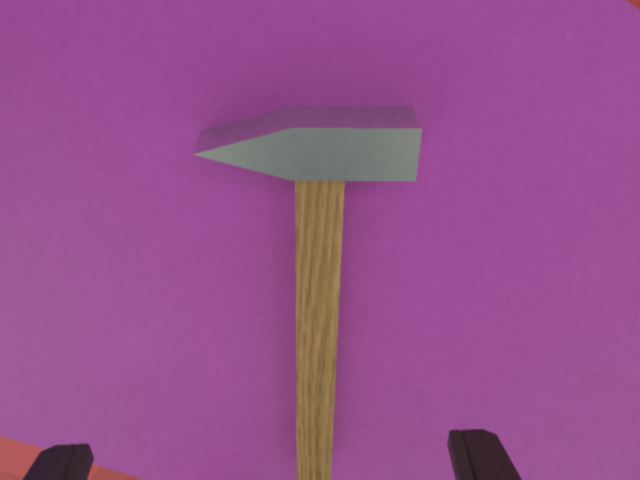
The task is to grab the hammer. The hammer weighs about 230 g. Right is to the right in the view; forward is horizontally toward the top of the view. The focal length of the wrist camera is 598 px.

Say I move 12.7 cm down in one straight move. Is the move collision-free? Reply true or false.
false

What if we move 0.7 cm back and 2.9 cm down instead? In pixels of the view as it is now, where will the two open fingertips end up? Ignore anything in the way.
[132, 368] and [420, 357]
